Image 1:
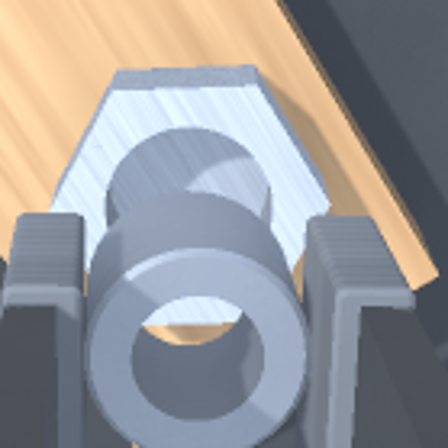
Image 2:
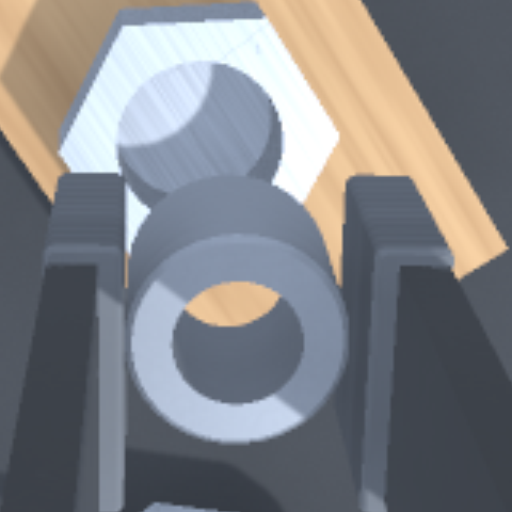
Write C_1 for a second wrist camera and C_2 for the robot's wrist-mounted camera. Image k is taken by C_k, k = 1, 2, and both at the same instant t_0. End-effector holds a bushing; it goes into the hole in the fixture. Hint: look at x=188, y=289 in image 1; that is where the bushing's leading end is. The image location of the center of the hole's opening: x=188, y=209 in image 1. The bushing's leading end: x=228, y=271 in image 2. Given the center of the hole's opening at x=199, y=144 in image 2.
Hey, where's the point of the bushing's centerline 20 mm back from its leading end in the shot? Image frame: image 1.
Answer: x=197, y=356
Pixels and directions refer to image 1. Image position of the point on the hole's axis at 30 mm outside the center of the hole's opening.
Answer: x=187, y=284
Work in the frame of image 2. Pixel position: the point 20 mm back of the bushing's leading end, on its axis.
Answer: x=237, y=340
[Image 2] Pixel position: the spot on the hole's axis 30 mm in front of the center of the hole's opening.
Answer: x=219, y=208
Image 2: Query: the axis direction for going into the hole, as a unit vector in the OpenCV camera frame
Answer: [-0.06, -0.34, 0.94]
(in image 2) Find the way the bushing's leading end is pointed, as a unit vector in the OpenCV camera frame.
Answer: [-0.02, -0.36, 0.93]
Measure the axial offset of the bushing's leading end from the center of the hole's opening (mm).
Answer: 42 mm
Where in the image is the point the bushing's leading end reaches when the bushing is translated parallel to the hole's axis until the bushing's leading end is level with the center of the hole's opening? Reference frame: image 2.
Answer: x=199, y=170
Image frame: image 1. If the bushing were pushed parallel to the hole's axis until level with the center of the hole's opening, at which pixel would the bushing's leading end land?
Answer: x=189, y=182
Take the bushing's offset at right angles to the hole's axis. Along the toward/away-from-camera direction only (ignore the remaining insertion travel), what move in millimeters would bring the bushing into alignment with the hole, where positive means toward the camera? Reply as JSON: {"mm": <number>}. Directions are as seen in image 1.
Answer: {"mm": -4}
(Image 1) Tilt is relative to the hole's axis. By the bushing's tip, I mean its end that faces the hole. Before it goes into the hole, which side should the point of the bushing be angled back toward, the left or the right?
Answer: It should be angled back toward the right.
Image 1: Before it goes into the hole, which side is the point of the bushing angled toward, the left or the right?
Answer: It's angled toward the left.
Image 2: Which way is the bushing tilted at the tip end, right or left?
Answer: Right
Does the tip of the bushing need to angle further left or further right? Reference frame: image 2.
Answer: Further left
